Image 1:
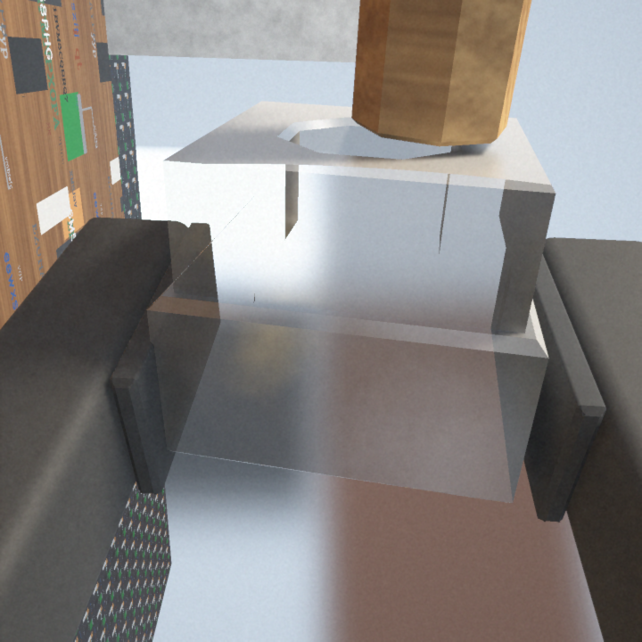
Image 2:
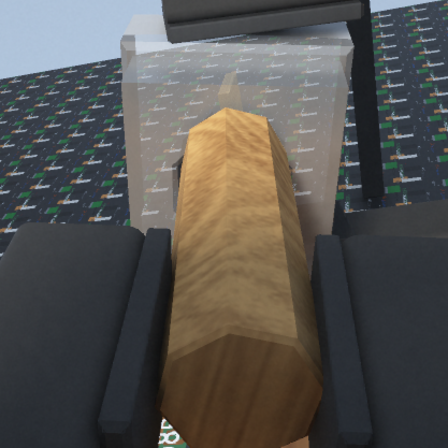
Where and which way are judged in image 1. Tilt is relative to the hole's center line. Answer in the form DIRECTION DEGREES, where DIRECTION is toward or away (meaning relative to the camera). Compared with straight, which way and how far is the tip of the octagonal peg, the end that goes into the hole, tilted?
away 2.0
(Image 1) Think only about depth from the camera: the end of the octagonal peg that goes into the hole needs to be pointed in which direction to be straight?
Toward the camera
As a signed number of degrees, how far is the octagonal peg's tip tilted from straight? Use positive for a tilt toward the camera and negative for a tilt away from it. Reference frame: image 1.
-2.0°
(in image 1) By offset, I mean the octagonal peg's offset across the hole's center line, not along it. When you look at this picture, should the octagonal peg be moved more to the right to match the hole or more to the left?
left
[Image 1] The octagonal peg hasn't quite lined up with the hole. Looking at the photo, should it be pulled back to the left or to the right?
It should be pulled back to the left.
